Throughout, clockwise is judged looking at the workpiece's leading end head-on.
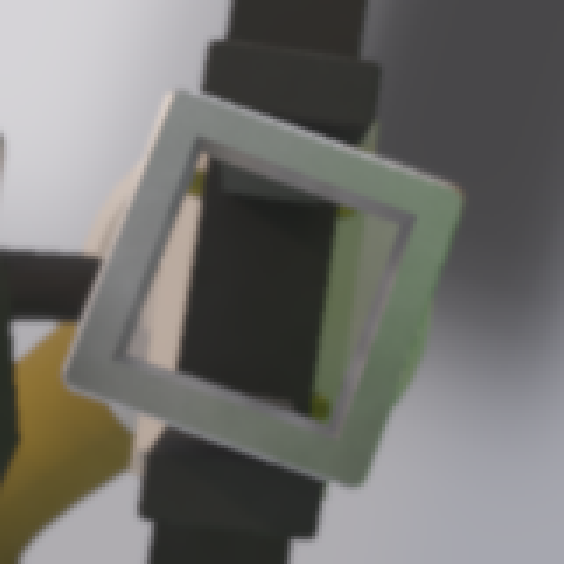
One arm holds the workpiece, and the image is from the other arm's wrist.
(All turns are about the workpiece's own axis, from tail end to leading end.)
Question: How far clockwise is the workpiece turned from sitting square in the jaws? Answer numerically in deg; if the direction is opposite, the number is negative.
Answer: 12
